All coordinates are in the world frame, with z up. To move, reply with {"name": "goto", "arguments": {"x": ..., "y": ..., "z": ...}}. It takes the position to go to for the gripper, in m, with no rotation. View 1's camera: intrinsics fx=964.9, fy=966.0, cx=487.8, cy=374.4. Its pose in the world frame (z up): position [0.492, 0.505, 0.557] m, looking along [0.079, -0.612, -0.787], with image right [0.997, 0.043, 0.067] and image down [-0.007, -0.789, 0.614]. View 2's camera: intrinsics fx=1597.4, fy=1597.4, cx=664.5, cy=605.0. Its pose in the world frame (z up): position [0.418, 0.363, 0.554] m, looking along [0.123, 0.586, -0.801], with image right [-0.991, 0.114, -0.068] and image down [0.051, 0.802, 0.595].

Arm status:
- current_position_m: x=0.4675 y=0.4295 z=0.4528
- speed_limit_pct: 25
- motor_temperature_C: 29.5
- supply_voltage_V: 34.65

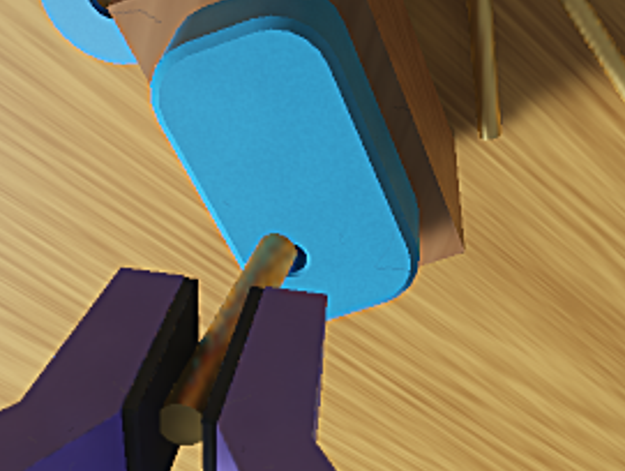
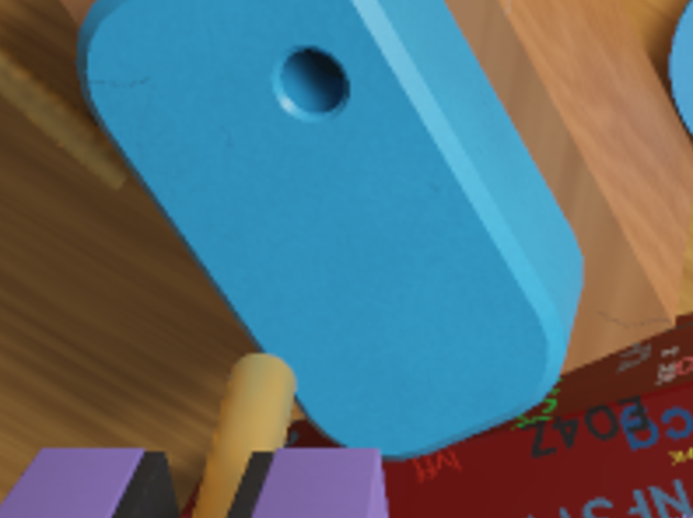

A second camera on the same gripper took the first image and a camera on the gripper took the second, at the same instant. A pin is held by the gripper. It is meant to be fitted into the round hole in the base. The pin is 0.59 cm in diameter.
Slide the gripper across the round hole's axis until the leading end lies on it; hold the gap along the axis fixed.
{"name": "goto", "arguments": {"x": 0.4653, "y": 0.4115, "z": 0.4528}}
